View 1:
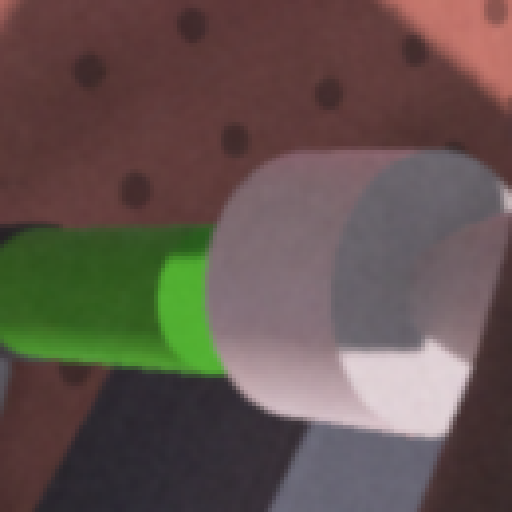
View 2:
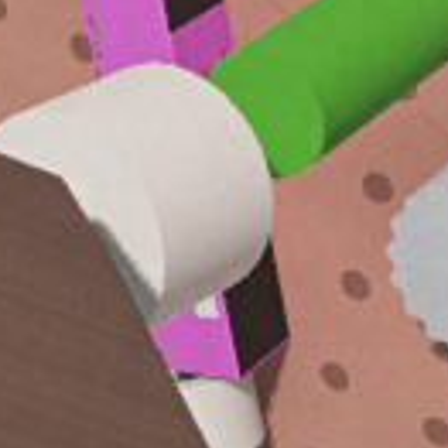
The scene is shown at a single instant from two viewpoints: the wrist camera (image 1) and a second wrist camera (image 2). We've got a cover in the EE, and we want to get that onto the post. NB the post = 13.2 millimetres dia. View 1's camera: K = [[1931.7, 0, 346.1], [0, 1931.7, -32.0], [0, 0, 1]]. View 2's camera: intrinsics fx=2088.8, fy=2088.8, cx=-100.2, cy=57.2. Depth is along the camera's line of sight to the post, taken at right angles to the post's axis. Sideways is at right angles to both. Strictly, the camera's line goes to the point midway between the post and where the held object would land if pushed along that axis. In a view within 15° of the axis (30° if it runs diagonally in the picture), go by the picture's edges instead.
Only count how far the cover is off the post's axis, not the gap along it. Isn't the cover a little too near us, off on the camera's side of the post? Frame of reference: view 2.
No
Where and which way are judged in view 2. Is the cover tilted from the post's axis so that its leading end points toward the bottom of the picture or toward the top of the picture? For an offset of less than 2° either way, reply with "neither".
down
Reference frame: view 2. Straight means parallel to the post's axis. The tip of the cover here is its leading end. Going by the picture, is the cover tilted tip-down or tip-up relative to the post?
tip-down
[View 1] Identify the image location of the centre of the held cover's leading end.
(307,282)
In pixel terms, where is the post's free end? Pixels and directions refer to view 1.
(222,298)
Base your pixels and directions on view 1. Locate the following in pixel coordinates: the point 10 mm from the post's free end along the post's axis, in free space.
(283,301)
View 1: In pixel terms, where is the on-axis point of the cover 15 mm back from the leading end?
(431,291)
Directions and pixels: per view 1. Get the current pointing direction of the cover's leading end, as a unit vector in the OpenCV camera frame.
[-0.65, 0.08, 0.75]
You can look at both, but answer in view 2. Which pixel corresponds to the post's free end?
(263,115)
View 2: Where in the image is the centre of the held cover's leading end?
(175,177)
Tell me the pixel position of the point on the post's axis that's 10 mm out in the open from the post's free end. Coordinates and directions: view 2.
(205,156)
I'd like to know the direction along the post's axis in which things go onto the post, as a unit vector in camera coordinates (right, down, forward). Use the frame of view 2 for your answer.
[0.65, -0.36, 0.67]
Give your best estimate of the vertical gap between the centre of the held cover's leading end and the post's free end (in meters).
0.0132
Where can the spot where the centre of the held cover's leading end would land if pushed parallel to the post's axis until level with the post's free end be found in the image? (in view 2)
(252,123)
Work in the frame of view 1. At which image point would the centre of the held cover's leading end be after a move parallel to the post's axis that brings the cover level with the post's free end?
(225,280)
